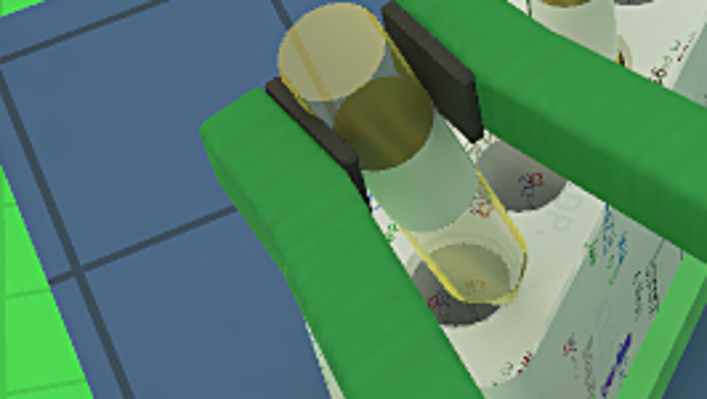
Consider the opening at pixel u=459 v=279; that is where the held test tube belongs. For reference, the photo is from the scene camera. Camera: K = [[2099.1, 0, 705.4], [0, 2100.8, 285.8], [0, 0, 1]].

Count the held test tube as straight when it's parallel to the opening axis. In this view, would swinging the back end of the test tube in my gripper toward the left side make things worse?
Yes
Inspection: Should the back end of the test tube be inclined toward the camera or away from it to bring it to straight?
The back end should be inclined 6° away from the camera.
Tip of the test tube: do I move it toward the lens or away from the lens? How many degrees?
Toward the lens, 6°
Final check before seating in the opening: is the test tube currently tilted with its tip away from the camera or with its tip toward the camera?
It is tilted with its tip 6° away from the camera.
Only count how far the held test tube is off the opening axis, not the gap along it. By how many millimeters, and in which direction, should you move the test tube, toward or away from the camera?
4 mm away from the camera
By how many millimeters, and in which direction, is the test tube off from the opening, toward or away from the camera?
4 mm toward the camera
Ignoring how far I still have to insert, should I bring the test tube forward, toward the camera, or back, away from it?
I should bring it back.
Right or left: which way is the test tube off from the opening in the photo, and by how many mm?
Right, 6 mm
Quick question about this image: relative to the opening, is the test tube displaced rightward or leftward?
It's displaced rightward.
